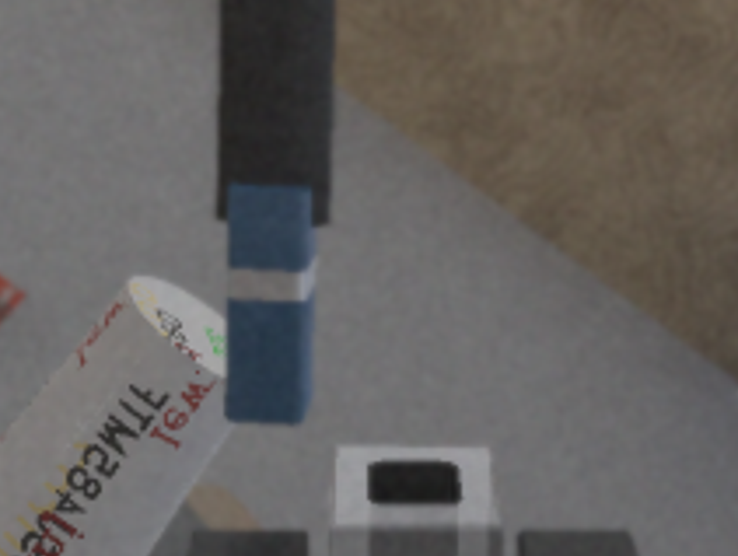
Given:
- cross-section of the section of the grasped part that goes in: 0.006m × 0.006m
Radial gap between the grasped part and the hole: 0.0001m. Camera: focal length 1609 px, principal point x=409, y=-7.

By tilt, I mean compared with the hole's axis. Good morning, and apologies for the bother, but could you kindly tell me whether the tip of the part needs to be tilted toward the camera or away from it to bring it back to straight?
Away

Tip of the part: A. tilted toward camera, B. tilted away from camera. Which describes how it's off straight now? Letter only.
A

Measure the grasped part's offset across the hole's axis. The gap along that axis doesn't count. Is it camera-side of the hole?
No.

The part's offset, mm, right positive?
-11 mm

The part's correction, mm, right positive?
11 mm
